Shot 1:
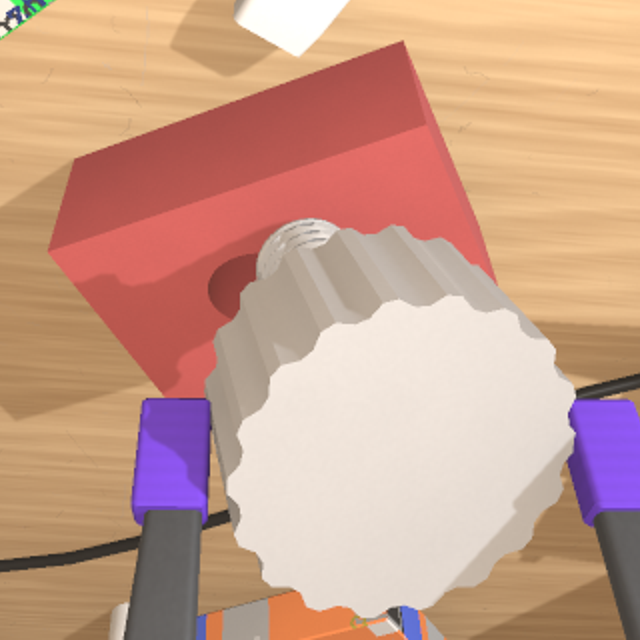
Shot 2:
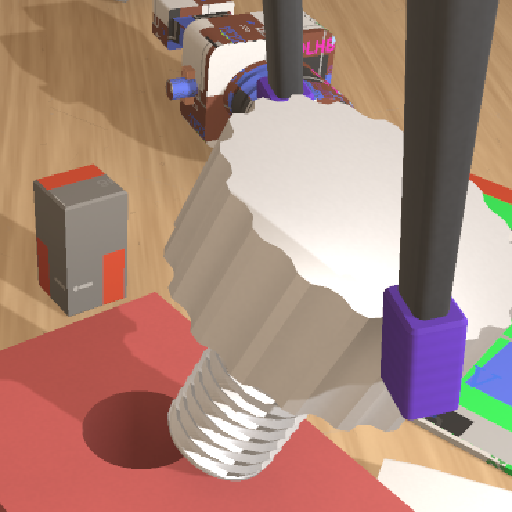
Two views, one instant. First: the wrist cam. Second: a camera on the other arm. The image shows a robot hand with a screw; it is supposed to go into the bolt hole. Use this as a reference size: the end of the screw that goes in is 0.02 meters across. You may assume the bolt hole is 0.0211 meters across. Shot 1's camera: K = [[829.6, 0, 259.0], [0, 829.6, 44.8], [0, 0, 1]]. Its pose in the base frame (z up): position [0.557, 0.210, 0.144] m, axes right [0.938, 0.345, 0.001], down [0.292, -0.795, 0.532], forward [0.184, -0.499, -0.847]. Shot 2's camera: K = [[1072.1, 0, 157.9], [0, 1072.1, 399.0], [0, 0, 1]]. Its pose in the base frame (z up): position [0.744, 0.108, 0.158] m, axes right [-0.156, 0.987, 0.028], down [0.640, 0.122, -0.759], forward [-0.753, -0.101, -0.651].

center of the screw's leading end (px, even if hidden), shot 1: (304, 263)
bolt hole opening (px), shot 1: (259, 290)
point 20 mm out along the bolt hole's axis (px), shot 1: (259, 375)
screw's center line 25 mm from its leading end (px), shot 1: (343, 337)
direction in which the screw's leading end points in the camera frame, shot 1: [-0.20, -0.23, 0.95]
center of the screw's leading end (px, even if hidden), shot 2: (218, 436)
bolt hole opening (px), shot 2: (140, 428)
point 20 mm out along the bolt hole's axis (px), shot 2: (142, 340)
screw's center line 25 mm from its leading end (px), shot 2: (283, 343)
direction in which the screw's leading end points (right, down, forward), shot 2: [-0.37, 0.61, 0.70]
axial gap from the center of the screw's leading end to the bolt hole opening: 4 mm
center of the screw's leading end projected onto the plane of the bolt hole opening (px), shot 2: (216, 453)
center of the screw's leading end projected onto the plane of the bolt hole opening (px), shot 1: (303, 247)
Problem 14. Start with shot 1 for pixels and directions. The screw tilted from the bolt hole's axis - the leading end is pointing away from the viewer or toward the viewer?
away
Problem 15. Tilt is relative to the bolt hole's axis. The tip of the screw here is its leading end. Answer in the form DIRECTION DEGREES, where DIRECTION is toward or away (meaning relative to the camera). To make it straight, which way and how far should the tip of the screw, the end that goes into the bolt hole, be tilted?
toward 18
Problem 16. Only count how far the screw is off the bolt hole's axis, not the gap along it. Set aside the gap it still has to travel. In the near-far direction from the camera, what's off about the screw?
It's too near the camera.
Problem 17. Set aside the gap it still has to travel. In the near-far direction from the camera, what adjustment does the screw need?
Move it farther from the camera.
